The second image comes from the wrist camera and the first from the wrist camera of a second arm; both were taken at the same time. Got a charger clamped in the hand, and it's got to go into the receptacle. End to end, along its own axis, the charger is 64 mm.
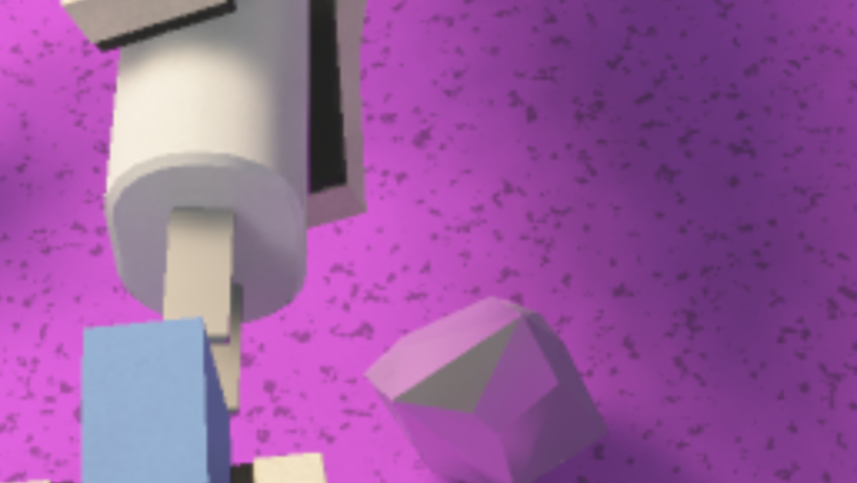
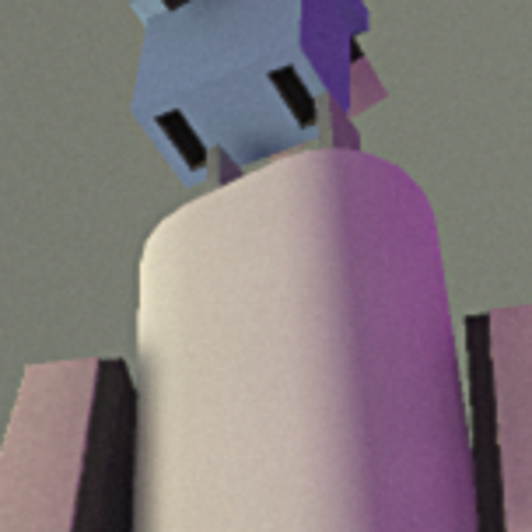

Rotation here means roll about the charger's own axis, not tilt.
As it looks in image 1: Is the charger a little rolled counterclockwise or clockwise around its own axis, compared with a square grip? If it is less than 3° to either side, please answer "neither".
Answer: clockwise

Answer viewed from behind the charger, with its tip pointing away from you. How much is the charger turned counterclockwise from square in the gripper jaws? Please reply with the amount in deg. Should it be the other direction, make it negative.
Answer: +20.6

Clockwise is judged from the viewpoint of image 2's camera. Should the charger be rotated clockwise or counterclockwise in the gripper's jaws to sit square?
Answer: clockwise

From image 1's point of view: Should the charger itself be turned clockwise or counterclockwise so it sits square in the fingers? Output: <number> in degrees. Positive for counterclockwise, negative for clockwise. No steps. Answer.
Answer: +20.6
